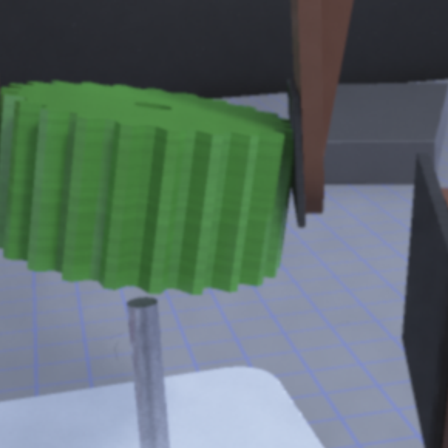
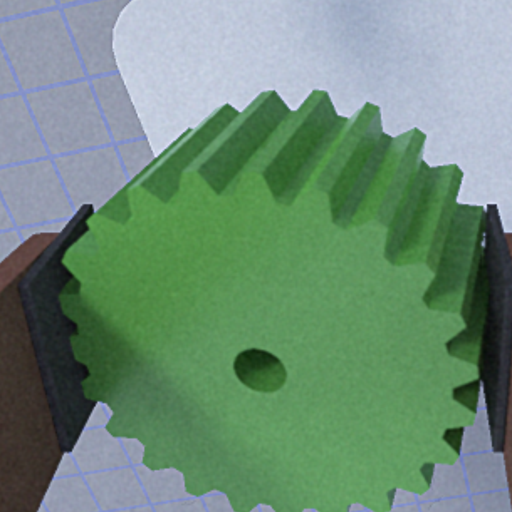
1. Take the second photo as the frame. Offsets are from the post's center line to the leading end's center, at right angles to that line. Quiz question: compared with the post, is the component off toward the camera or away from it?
Toward it
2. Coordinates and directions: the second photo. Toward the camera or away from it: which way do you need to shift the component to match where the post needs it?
Away
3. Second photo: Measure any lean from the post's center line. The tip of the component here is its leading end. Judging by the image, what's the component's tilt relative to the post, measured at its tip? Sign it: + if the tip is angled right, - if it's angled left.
10.2°
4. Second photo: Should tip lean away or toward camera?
away
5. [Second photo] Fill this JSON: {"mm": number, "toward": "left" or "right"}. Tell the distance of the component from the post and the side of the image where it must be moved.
{"mm": 1, "toward": "right"}
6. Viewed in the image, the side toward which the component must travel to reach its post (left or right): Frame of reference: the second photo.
Right
